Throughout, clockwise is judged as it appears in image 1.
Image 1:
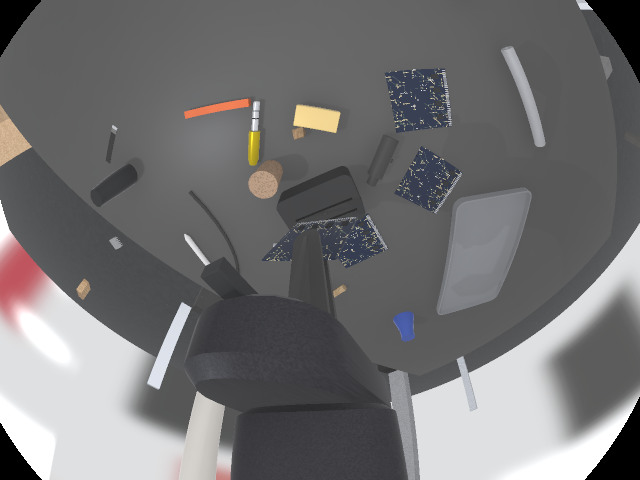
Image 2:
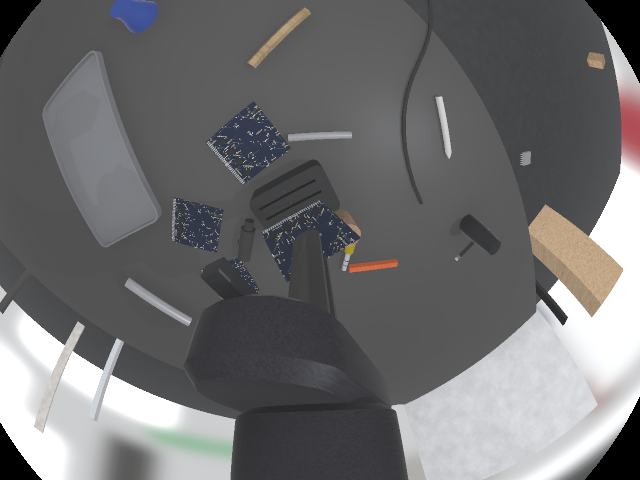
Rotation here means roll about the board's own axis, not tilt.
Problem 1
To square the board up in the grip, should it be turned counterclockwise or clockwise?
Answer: counterclockwise
